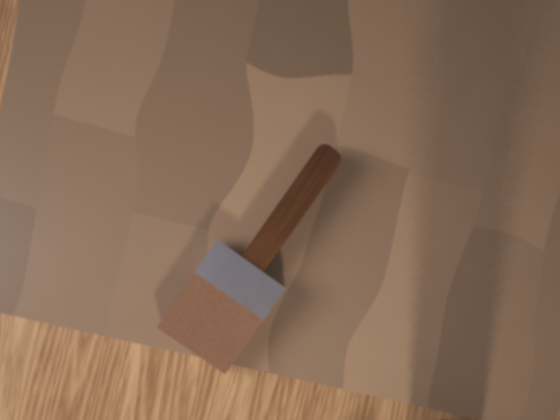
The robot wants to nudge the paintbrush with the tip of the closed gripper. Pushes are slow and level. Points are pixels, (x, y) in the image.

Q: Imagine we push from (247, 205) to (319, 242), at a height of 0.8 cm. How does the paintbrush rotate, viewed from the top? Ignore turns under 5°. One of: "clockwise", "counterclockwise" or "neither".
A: clockwise
